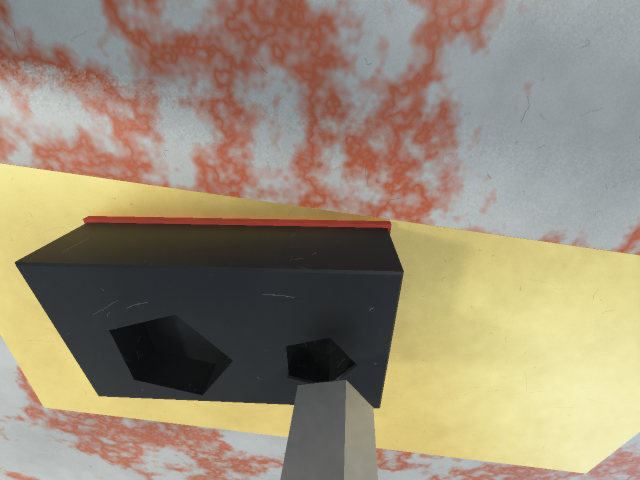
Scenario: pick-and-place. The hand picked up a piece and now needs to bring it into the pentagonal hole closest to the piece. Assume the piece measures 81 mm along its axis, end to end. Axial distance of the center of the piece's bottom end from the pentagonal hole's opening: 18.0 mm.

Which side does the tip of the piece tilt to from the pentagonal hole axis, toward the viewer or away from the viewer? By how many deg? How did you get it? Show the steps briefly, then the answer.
If it were straight, the piece would be seen about 59° from end-on
It's seen about 59° from end-on
Its back end leans 59 - 59 = 0°
Final answer: 0°
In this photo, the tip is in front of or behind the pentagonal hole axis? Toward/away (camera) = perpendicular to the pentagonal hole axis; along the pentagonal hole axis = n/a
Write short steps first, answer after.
Tip at [331, 401], pentagonal hole at [317, 363]
Gap along the axis ≈ 18.0 mm
Pushed straight in, it lands at [332, 367]
Its miss has a component of 3.1 px away from the viewer
Scale that way ≈ 1.24 px/mm
Offset = 3.1 / 1.24 = 2.5 mm
Final answer: behind
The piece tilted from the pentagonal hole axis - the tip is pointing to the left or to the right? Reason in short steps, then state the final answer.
Tip at [331, 401]
20 mm back along its center line: [328, 448]
If it were straight, that would be at [331, 448]
The difference has a component of 2.9 px to the left
At about 2.42 px/mm, that's 2.9 / 2.42 = 1.2 mm
Its back end leans asin(1.2 / 20) = 3° that way, so its tip points to the right
Final answer: right
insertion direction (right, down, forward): [0.04, -0.48, 0.88]
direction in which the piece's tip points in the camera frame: [0.10, -0.48, 0.87]
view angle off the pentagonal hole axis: 53°
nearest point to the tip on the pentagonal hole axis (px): [315, 397]
